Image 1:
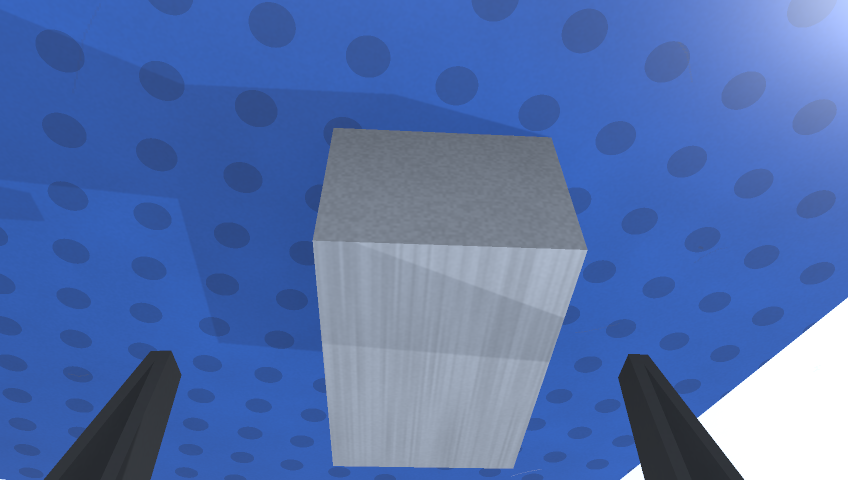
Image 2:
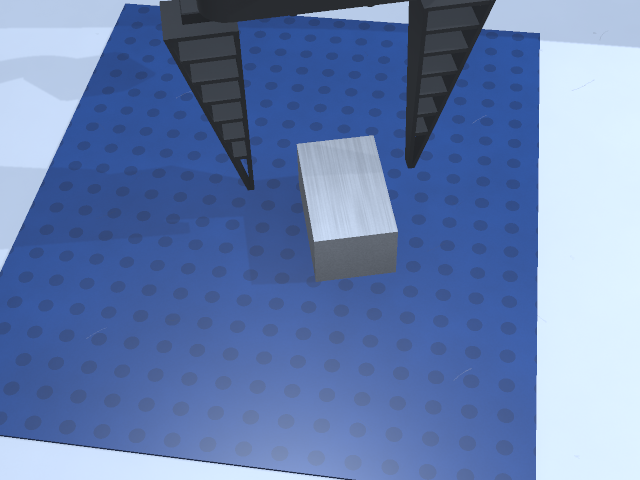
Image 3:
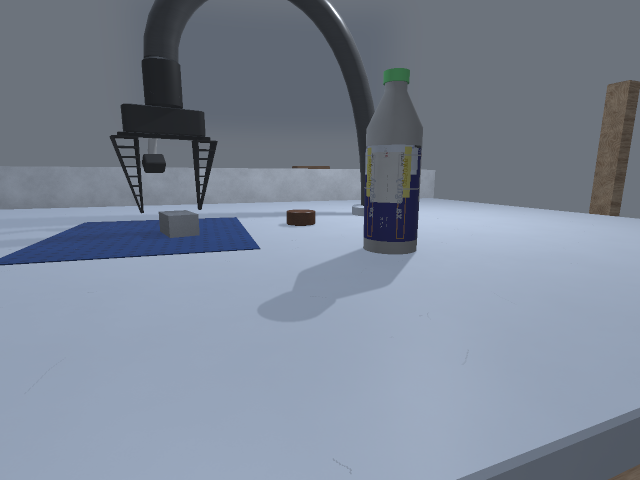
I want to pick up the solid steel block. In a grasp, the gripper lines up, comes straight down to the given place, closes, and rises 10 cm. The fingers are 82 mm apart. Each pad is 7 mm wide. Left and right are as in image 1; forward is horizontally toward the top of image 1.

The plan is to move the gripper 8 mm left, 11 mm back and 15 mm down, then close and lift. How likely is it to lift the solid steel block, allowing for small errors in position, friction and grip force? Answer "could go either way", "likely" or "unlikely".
likely
